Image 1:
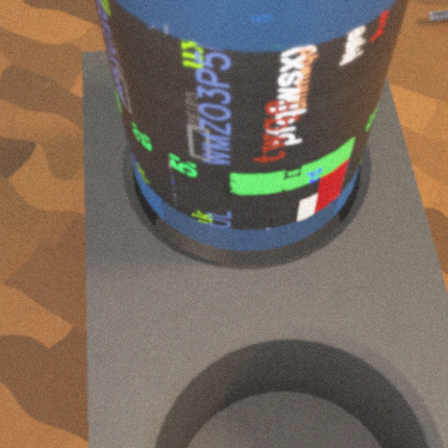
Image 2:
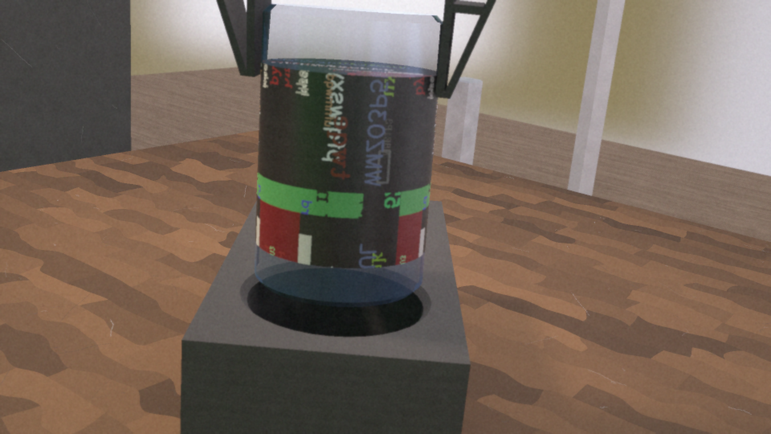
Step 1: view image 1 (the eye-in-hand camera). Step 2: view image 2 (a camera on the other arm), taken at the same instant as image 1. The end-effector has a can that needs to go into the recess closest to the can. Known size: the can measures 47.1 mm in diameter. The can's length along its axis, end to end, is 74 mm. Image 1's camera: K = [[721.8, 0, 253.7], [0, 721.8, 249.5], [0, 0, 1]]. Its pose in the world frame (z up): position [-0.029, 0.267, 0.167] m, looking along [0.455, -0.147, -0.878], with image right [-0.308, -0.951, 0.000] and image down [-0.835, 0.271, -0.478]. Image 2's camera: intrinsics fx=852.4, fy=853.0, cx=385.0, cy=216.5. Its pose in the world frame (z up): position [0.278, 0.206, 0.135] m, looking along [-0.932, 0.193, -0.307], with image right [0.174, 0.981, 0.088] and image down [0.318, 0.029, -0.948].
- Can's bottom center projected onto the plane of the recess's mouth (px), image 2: (337, 292)
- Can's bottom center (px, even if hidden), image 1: (246, 154)
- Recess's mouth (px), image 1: (246, 159)
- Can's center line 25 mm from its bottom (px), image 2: (343, 193)
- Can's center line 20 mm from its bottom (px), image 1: (248, 95)
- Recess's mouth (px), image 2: (336, 294)
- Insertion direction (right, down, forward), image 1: [0.00, 0.48, 0.88]
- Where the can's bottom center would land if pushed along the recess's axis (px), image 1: (246, 164)
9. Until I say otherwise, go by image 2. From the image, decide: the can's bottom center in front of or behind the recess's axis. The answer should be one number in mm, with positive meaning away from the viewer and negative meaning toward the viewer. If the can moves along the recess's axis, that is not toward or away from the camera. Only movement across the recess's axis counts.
1.4
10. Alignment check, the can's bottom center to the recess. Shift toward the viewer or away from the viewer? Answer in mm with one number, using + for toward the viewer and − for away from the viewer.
1.4
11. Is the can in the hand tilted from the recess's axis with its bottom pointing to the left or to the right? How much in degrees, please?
1° right
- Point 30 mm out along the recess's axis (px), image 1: (245, 60)
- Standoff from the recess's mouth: 3.8 mm
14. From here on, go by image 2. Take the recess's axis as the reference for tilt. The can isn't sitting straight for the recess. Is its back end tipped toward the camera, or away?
Away
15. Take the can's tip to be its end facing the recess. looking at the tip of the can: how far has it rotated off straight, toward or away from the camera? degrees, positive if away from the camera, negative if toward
-4°
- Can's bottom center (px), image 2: (338, 279)
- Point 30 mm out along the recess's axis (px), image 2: (344, 192)
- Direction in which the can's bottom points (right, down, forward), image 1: [-0.03, 0.43, 0.90]
